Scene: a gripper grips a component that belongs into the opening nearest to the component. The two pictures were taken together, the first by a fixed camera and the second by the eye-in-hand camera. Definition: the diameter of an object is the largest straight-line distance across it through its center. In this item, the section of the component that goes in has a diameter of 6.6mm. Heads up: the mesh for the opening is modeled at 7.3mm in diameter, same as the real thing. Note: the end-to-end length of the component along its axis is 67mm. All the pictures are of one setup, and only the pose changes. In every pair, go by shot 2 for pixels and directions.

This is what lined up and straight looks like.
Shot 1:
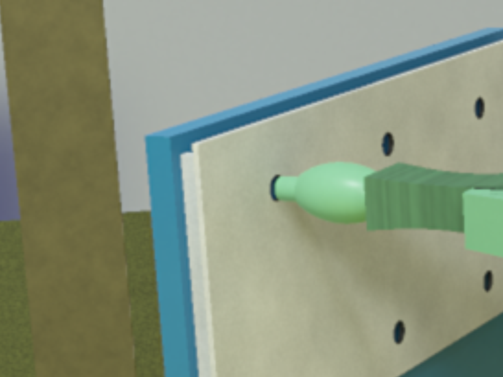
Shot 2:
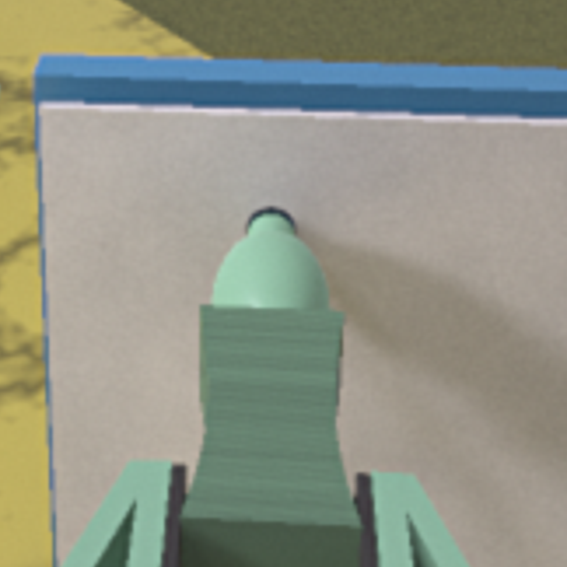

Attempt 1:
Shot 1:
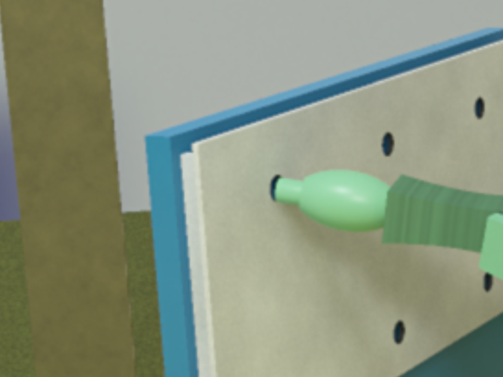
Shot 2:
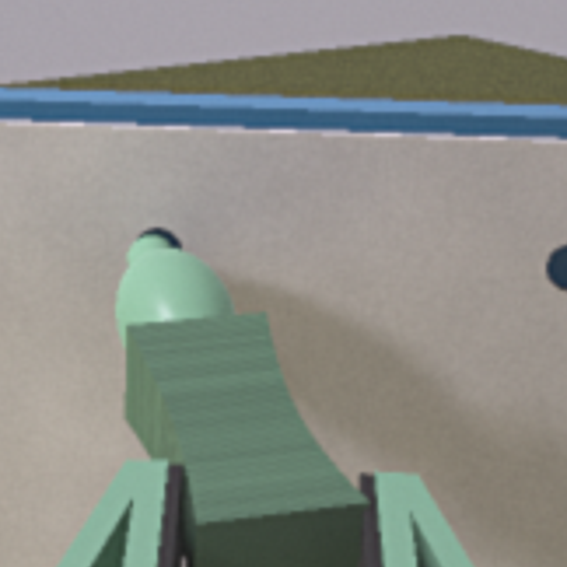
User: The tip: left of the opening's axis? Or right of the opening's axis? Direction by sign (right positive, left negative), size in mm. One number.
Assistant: -1
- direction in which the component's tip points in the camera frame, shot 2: [-0.21, -0.31, 0.93]

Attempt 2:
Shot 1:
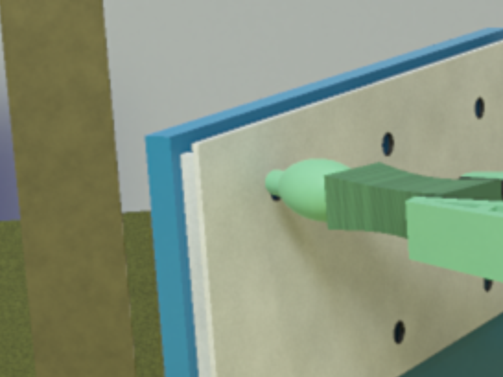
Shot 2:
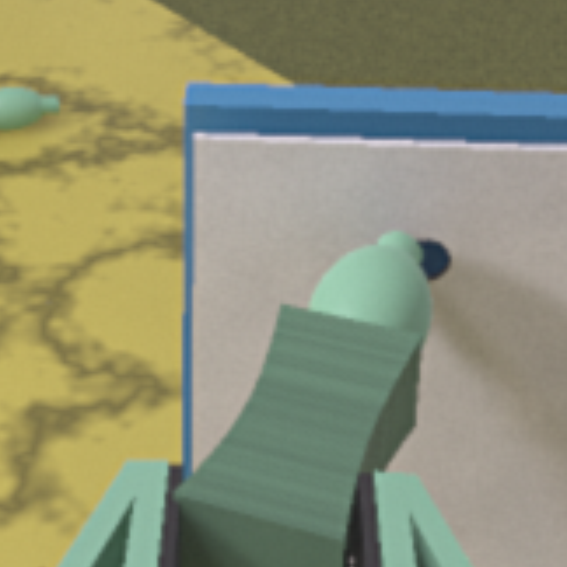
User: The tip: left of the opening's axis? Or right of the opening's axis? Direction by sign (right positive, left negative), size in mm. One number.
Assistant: -4
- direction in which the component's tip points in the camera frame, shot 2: [0.37, -0.34, 0.86]

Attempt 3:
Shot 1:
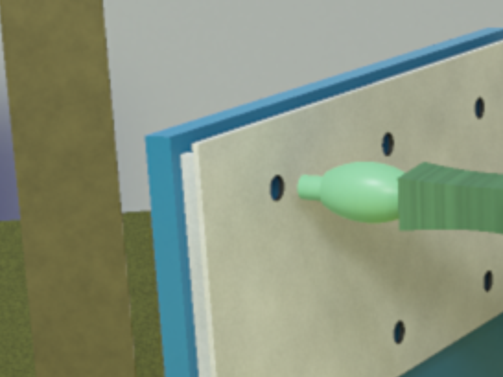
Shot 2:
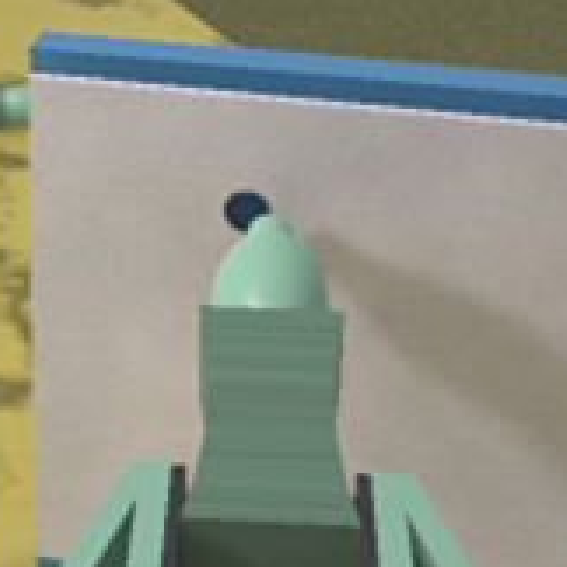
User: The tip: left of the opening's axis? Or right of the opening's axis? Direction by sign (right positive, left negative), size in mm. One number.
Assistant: 4
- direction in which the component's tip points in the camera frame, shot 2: [0.08, -0.37, 0.93]
